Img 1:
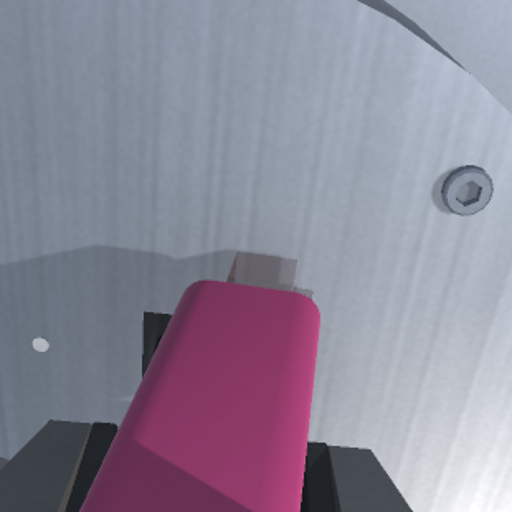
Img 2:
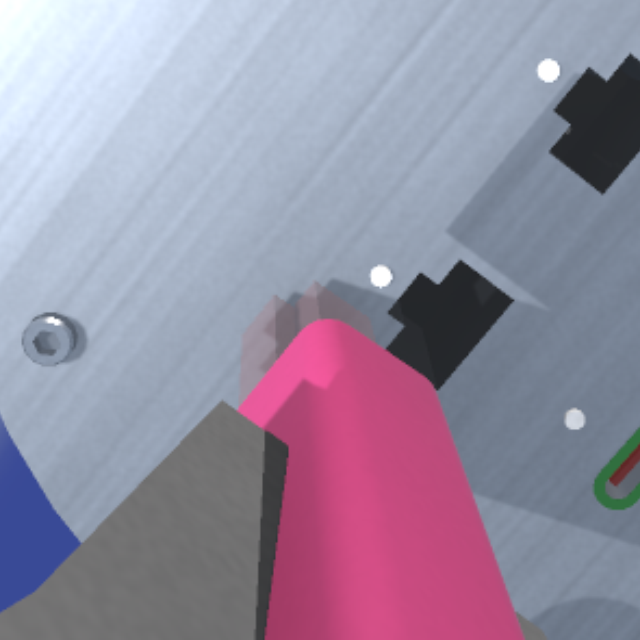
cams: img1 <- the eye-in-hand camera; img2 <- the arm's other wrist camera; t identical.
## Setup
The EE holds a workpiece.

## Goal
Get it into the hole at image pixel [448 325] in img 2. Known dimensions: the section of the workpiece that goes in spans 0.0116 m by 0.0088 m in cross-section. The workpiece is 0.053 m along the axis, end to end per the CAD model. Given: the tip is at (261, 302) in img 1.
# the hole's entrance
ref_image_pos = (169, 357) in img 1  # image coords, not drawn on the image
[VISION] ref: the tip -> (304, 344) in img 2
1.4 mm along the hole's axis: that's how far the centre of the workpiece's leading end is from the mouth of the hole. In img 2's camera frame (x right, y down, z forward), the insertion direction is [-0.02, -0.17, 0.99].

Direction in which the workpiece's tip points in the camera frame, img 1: [0.18, -0.54, 0.82]
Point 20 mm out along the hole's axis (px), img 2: (485, 435)
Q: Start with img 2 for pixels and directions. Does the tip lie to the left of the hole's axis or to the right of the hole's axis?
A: Left
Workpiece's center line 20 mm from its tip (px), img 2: (317, 475)
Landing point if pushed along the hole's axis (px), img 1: (261, 296)
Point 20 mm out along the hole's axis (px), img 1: (143, 459)
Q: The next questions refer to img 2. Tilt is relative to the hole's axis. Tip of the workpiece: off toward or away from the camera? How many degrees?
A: Toward, 4°
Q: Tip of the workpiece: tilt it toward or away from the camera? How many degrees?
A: Away, 4°
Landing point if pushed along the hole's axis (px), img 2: (305, 338)
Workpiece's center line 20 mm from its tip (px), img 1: (236, 398)
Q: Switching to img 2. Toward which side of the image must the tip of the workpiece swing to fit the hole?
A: Right
